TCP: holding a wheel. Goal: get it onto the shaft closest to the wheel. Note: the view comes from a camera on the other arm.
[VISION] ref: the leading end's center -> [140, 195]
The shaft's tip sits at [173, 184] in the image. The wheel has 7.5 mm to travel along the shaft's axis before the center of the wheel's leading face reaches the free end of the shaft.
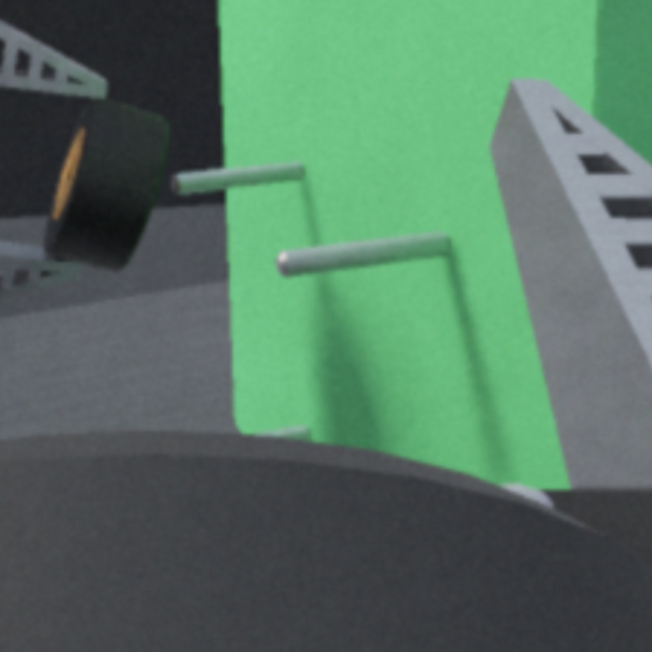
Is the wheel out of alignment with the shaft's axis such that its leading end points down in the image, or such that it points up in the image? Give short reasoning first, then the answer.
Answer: Leading end at [140, 195]
10 mm back along its center line: [96, 181]
If it were straight, that would be at [95, 200]
The difference has a component of 18.0 px up in the image
At about 4.7 px/mm, that's 18.0 / 4.7 = 3.8 mm
Its rear end leans asin(3.8 / 10) = 22° that way, so its leading end points down in the image
So: down
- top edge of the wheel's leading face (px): [162, 117]
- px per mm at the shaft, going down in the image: 4.6
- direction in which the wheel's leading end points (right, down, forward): [0.93, 0.29, 0.21]
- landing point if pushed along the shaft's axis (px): [174, 191]
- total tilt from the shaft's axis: 23°
